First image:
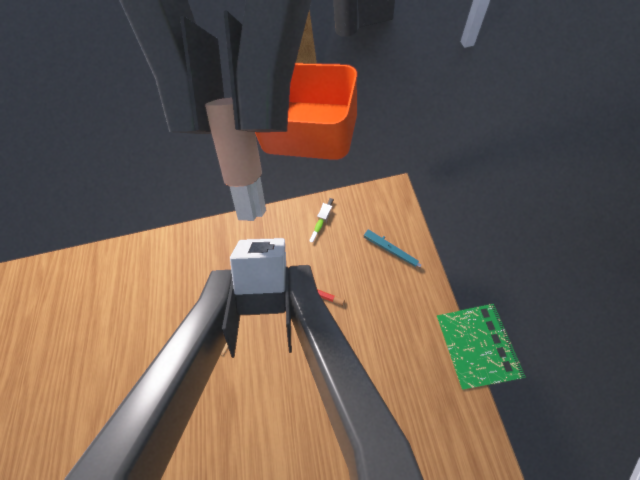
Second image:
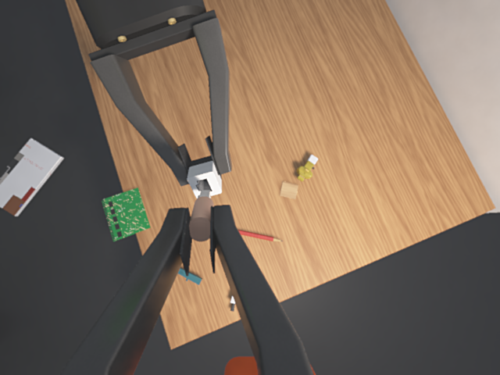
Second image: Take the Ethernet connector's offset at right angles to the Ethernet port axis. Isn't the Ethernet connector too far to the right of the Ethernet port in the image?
Yes
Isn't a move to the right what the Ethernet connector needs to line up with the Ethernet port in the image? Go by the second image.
No
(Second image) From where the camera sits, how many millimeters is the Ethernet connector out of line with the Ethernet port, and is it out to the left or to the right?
1.7 mm, to the right
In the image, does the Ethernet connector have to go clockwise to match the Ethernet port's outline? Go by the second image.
No.
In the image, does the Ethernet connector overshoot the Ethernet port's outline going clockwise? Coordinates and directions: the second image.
Yes.
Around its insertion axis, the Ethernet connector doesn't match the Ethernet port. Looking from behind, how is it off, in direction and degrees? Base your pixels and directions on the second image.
Clockwise by 14.9°
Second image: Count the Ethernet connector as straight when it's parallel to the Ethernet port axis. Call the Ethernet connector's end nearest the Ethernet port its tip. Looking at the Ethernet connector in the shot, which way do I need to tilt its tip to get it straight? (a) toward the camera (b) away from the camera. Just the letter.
a
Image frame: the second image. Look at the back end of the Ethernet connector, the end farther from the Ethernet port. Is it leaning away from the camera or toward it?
Toward it
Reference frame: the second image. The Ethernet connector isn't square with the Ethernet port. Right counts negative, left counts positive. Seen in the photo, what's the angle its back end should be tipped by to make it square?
-2.6°
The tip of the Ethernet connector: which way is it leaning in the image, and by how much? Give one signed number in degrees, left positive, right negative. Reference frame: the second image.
-2.6°
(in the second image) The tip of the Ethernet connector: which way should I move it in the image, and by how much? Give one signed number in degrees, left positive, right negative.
2.6°
